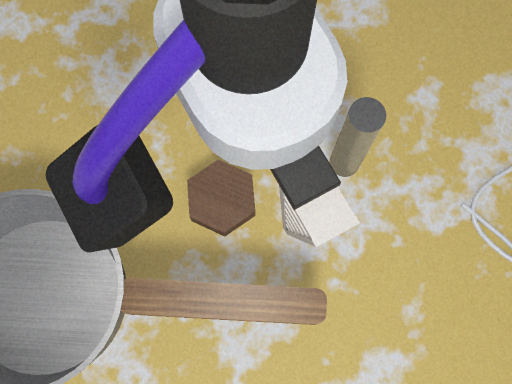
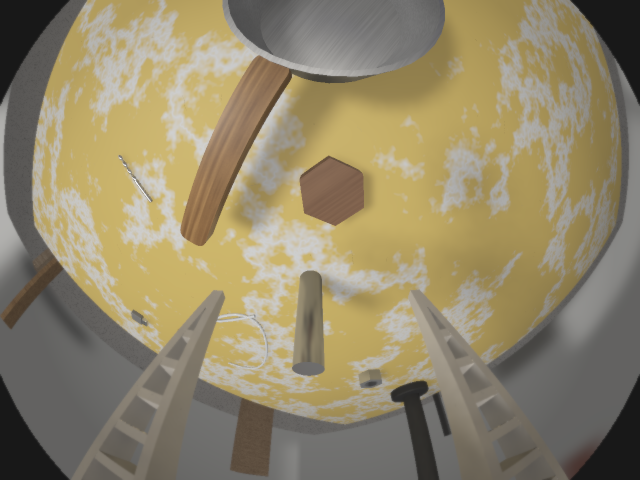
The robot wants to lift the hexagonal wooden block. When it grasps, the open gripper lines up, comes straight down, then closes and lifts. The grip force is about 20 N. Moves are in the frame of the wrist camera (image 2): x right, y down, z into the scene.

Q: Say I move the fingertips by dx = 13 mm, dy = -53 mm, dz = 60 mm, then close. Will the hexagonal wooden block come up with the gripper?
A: No.

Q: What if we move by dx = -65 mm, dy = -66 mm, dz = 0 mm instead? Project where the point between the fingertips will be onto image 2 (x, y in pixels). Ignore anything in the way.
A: (186, 155)

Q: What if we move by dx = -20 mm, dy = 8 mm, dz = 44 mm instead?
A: (285, 290)

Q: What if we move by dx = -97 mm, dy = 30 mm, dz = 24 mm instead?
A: (171, 321)

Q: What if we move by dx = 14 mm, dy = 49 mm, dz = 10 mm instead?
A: (344, 377)
